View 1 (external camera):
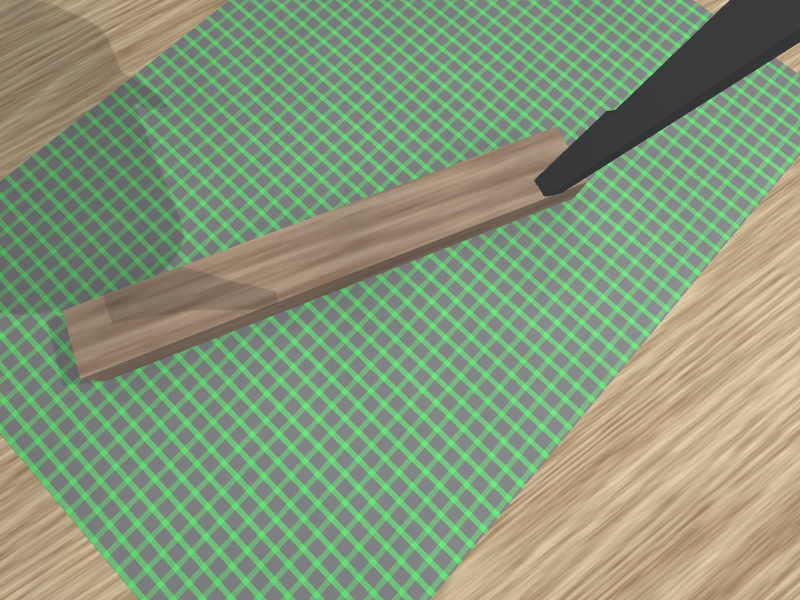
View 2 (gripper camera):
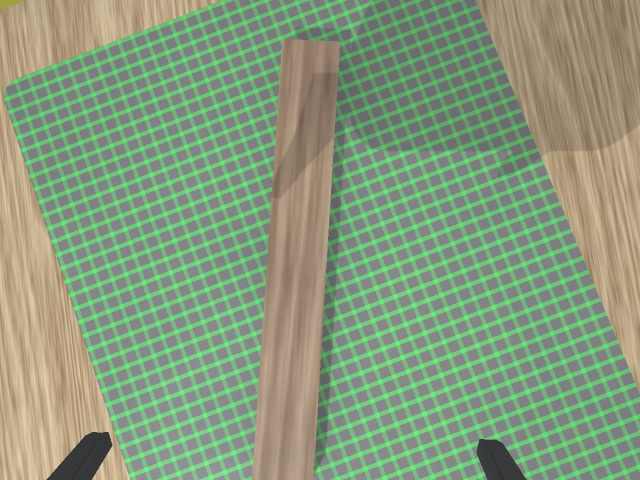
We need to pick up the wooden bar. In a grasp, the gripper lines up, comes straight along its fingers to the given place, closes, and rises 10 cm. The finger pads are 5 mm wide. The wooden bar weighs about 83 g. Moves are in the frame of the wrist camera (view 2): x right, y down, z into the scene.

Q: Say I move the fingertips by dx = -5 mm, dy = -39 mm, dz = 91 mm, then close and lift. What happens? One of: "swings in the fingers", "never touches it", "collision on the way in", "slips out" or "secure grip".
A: never touches it
